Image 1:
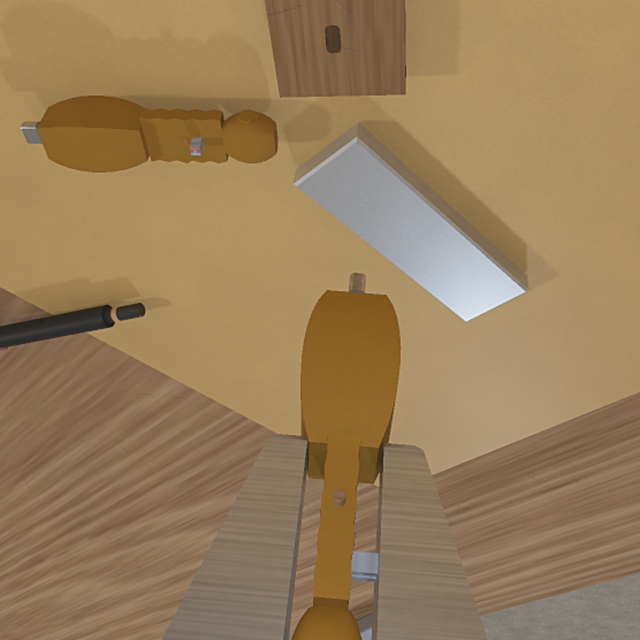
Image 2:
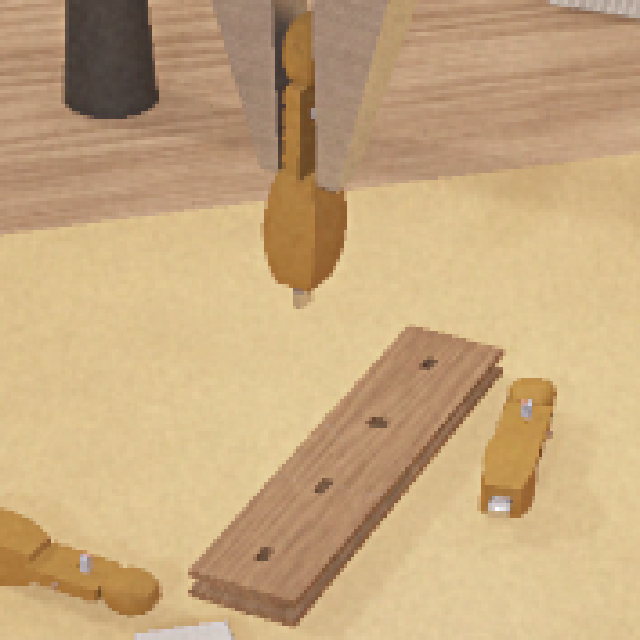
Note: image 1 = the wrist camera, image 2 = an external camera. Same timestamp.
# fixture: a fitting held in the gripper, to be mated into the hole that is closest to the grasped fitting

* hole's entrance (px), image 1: [333, 39]
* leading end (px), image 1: [357, 285]
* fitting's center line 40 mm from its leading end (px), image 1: [331, 598]
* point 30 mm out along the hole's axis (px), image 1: [317, 145]
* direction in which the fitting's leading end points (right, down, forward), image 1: [0.08, -0.74, 0.66]
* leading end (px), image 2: [302, 303]
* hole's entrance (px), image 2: [264, 554]
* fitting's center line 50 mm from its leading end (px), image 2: [310, 31]
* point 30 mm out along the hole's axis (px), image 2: [265, 425]
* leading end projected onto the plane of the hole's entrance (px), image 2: [298, 565]
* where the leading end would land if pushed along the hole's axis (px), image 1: [377, 40]

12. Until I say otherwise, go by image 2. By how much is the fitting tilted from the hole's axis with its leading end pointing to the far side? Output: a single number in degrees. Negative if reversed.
-1.2

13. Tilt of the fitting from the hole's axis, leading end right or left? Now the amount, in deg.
left, 0.6 degrees

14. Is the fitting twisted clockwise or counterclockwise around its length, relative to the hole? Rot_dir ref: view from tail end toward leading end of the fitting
clockwise

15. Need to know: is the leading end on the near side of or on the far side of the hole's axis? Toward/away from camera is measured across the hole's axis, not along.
near side

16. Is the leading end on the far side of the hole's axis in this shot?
no

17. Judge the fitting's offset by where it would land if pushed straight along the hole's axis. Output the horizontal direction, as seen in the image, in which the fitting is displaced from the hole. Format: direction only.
right

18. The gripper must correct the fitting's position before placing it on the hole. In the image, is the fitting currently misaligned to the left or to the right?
To the right
